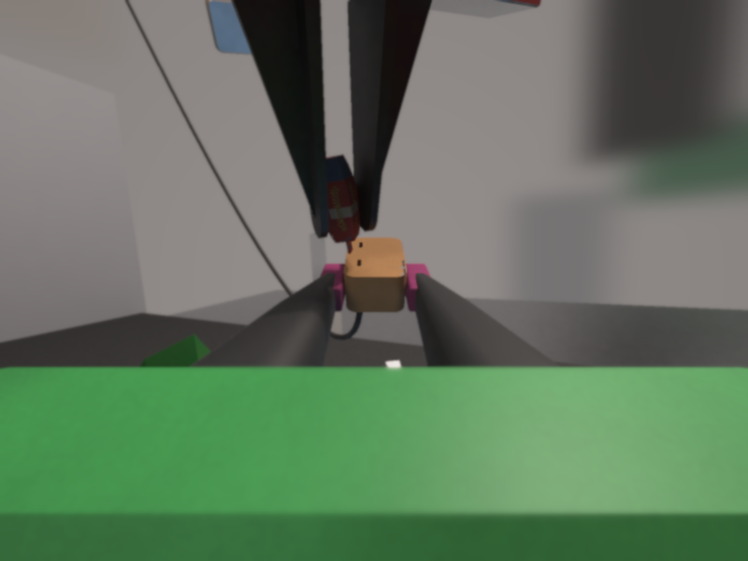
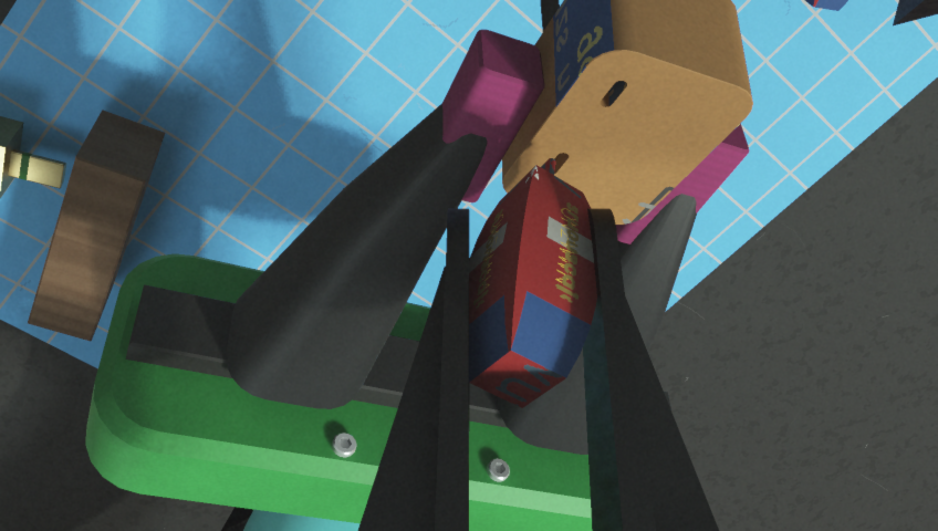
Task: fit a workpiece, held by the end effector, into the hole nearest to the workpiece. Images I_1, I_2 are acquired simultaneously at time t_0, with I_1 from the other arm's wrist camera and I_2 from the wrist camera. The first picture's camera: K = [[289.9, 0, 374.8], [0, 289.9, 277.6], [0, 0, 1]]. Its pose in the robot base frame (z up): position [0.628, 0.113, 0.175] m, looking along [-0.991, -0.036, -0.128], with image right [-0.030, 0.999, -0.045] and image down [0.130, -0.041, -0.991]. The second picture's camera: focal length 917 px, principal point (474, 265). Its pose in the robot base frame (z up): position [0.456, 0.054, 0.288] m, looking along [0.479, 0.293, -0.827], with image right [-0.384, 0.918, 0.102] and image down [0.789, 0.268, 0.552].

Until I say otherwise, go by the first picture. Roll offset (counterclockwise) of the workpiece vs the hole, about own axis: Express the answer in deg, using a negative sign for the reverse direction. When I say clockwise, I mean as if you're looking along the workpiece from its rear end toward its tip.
-9
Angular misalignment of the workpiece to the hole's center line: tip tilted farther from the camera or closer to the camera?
Closer
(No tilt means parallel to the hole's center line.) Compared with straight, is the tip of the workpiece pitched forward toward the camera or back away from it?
The tip is pitched forward toward the camera.
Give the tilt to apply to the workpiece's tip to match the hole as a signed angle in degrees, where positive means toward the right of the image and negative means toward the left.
-9°
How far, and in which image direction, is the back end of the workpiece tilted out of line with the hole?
9° to the left
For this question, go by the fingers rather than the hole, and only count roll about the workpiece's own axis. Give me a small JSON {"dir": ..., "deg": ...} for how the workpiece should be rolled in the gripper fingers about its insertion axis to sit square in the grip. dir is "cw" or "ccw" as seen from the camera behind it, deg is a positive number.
{"dir": "ccw", "deg": 33}
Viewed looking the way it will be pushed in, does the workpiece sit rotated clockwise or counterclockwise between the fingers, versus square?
clockwise
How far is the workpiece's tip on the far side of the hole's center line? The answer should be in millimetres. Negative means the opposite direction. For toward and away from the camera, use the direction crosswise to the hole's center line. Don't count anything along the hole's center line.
3.0
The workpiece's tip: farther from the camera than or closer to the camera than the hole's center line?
Farther
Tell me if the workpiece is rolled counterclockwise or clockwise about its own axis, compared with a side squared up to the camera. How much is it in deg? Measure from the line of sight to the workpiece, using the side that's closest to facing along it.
Hard to tell from this view: somewhere between 30° clockwise and 10° counterclockwise. A closer look or another angle would help.
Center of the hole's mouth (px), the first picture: (359, 262)
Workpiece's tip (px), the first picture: (350, 251)
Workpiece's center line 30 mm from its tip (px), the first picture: (334, 178)
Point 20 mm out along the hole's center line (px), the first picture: (357, 217)
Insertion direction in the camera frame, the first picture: [0.00, 0.84, 0.54]
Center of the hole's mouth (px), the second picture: (557, 163)
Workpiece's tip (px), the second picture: (544, 167)
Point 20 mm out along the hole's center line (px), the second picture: (560, 276)
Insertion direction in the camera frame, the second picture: [0.02, -0.85, 0.52]
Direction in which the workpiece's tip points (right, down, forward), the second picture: [0.14, -0.75, 0.65]
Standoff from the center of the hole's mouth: 3.8 mm
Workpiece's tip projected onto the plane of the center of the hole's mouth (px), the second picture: (543, 147)
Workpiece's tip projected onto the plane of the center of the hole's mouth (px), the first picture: (351, 259)
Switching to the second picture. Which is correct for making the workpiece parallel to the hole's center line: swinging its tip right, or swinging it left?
Left
